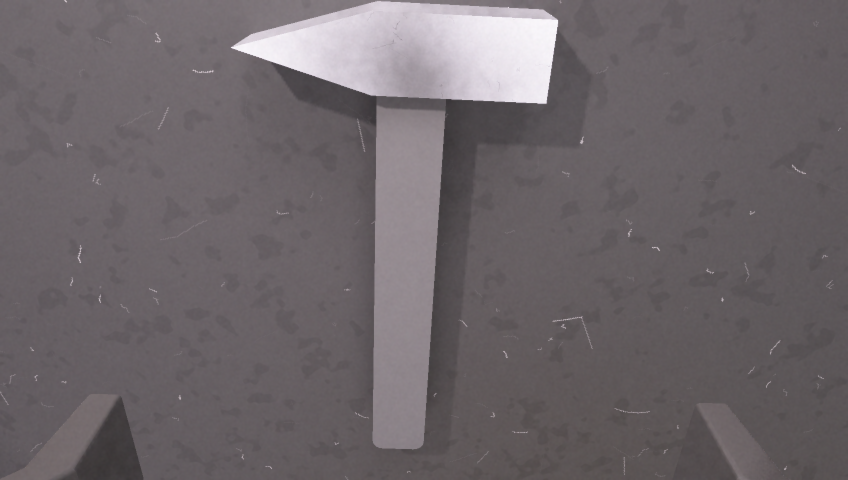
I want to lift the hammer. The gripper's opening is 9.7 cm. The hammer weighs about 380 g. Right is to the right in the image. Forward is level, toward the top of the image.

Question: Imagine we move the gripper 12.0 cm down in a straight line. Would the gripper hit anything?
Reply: No
